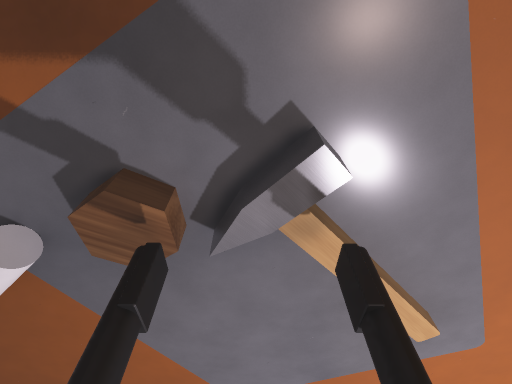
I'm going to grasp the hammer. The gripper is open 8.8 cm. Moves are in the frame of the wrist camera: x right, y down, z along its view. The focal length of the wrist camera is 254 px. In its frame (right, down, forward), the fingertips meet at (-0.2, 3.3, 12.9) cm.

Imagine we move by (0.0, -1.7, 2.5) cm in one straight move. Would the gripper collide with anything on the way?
Yes.
